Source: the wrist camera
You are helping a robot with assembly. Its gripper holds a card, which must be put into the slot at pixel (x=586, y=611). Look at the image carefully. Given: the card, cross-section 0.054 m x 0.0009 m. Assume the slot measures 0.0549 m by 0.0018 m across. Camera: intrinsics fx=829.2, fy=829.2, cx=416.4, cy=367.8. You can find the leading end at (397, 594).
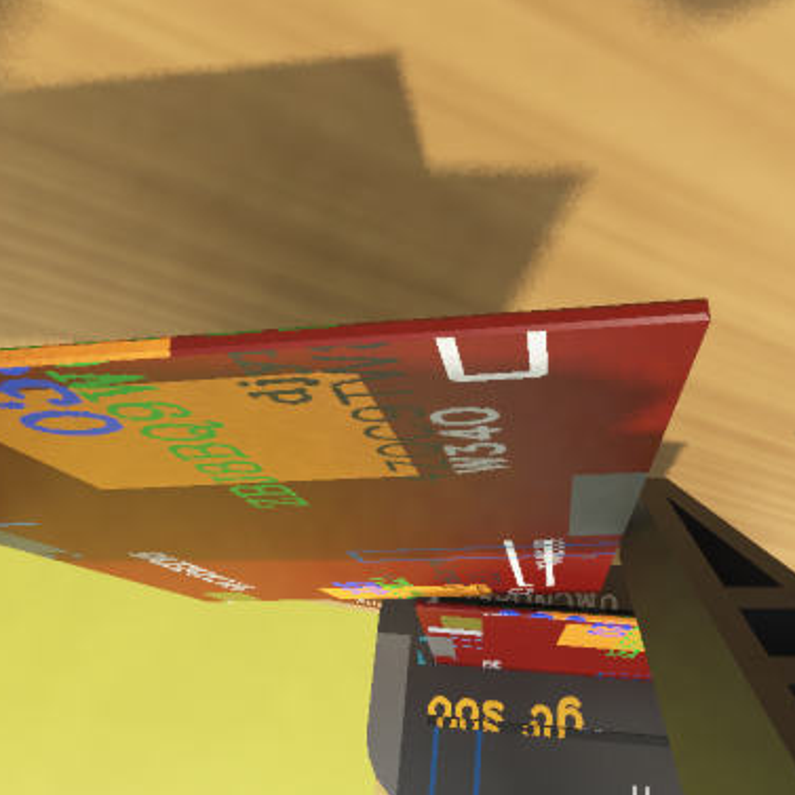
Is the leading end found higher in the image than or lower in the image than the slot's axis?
lower
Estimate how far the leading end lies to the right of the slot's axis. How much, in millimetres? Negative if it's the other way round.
-30.9
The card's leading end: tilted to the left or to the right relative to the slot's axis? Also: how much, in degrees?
right, 5°
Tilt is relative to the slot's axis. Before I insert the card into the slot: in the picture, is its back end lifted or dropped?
Dropped
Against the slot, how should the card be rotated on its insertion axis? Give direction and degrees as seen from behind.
Clockwise 5°
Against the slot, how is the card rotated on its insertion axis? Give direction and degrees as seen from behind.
Anticlockwise 5°
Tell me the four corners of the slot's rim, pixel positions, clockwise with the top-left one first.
(440, 595), (737, 618), (737, 628), (440, 605)
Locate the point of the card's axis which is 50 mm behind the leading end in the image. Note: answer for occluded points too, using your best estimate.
(288, 523)
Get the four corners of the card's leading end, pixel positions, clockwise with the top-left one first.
(218, 595), (588, 586), (588, 593), (217, 602)
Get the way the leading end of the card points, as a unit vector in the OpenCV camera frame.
[0.15, 0.37, 0.92]
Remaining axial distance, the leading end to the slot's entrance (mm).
Unclear when looking along the axis: roughly 39 to 56 mm. A side view would settle it.
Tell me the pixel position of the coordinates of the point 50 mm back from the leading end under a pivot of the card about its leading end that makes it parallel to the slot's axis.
(342, 472)
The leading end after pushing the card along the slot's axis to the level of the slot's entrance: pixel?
(418, 642)
